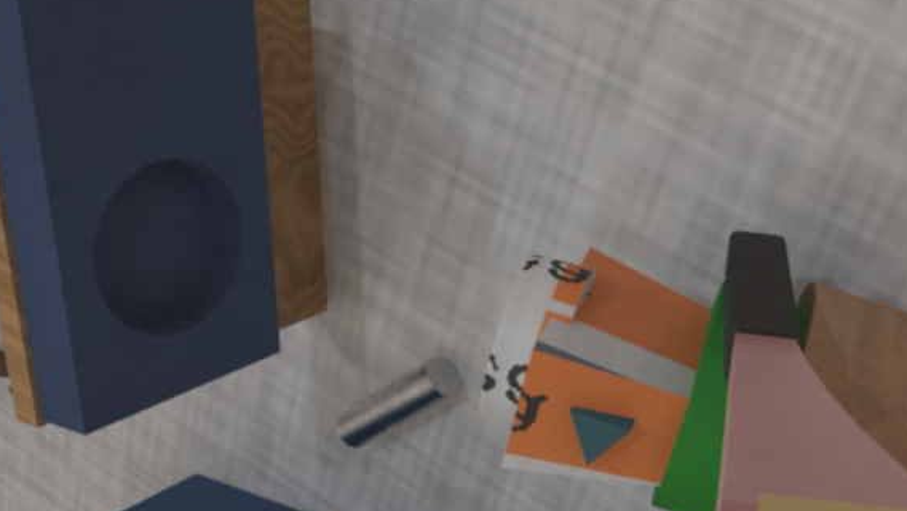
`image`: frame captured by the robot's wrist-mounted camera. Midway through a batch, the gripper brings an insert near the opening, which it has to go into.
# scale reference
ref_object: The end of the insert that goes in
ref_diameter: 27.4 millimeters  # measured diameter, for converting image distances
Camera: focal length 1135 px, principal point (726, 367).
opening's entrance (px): (173, 248)
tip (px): (508, 335)
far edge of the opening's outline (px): (238, 265)
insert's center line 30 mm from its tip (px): (693, 394)
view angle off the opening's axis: 43°
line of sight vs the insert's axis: 83°
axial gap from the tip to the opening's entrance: 65.9 mm
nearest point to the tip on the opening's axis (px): (495, 333)
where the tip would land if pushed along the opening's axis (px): (190, 251)
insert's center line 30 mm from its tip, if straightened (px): (682, 381)
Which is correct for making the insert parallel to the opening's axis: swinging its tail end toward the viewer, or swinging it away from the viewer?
toward
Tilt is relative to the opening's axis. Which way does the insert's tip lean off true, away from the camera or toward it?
Toward
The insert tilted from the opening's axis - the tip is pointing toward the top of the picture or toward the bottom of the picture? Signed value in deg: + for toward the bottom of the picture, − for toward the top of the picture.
-3
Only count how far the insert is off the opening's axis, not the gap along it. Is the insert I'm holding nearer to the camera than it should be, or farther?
It's farther than it should be.
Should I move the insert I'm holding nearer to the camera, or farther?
I should move it nearer.
